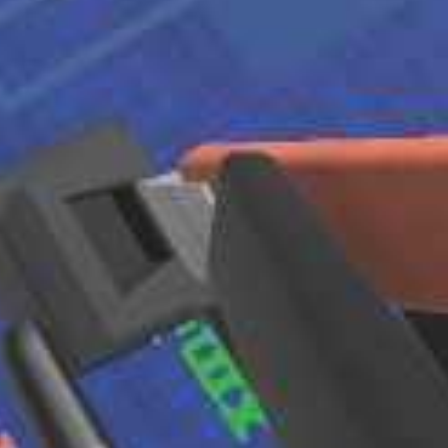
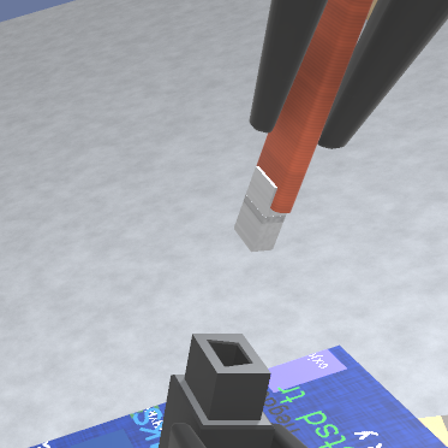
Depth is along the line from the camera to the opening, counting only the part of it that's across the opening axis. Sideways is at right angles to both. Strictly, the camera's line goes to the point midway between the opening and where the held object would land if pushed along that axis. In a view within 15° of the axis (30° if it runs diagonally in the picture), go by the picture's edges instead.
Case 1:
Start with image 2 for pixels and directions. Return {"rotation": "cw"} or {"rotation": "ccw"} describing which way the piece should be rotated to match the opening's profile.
{"rotation": "cw"}

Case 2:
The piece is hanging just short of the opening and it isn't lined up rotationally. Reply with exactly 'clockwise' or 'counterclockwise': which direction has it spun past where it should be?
counterclockwise

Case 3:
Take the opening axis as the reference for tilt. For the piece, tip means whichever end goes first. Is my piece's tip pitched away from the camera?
Yes.

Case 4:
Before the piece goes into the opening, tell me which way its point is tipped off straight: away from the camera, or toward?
Away

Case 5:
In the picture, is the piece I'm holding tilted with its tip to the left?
Yes

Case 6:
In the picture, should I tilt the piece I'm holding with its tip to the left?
No

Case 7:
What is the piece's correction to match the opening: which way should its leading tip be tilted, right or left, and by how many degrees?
Right, 7 degrees
